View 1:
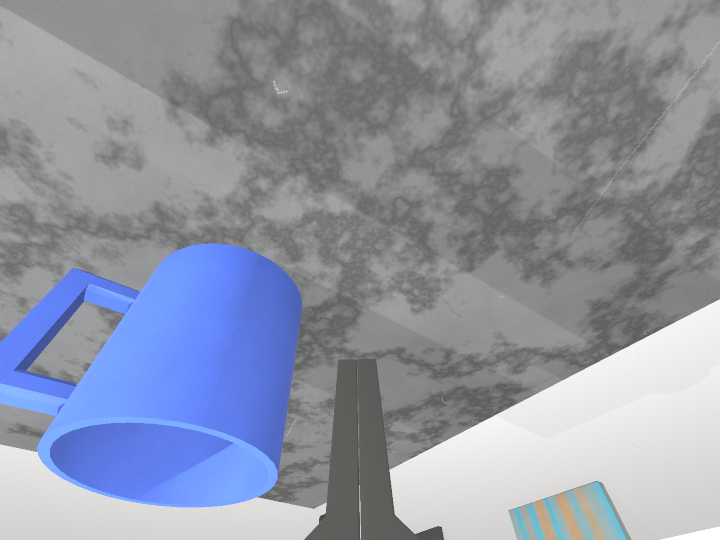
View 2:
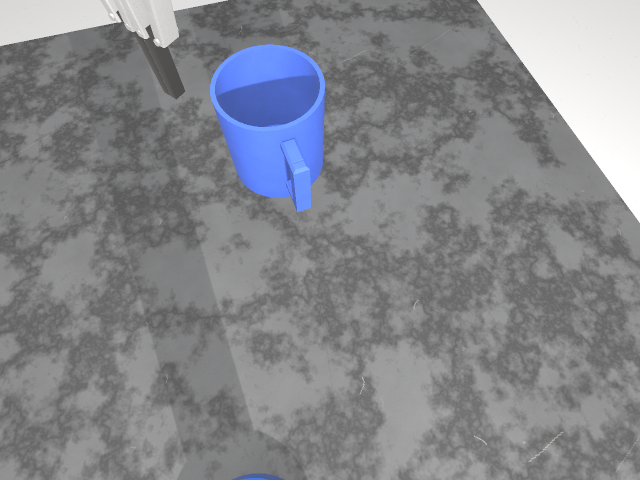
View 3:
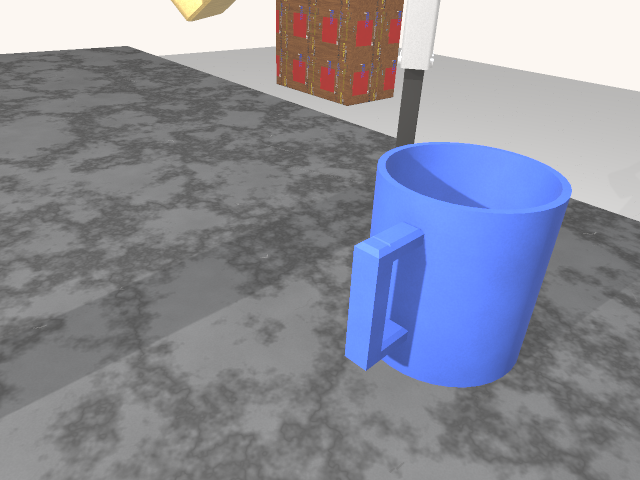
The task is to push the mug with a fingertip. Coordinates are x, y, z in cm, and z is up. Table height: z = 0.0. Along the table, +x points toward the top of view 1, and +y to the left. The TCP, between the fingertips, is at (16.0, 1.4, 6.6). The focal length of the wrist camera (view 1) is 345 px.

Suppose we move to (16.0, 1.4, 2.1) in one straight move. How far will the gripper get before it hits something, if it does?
All the way

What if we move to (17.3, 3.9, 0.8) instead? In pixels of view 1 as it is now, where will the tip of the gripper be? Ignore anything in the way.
(300, 246)

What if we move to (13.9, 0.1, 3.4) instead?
(382, 333)
